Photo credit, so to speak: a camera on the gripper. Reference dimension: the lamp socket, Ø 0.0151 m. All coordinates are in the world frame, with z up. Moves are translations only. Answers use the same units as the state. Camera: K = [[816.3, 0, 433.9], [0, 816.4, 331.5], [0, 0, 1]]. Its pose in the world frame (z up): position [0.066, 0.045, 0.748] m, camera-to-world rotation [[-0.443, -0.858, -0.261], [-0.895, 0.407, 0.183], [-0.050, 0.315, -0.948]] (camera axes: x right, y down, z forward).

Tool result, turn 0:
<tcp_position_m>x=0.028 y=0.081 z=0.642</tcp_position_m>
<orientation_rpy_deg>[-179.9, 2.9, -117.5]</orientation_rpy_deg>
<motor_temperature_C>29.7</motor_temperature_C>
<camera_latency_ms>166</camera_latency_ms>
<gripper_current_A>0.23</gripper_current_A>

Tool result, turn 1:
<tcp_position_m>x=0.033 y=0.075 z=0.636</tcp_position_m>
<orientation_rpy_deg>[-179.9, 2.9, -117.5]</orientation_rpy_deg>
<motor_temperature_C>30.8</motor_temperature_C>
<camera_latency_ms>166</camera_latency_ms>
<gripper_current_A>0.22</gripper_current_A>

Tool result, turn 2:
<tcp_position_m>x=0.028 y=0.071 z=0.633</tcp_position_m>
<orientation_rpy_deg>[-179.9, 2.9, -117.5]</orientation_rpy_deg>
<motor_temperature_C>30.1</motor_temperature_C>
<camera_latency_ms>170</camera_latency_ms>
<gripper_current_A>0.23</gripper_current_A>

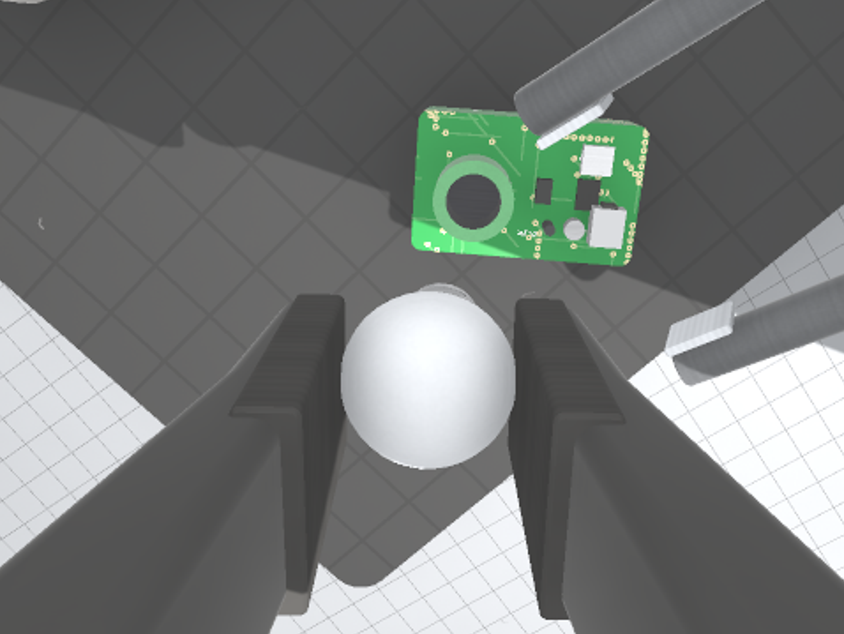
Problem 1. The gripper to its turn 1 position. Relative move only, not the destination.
x=0.005 y=0.004 z=0.003
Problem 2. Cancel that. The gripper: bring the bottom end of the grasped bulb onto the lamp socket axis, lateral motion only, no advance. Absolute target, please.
x=0.033 y=0.063 z=0.633
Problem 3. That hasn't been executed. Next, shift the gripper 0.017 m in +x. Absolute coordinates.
x=0.045 y=0.071 z=0.633
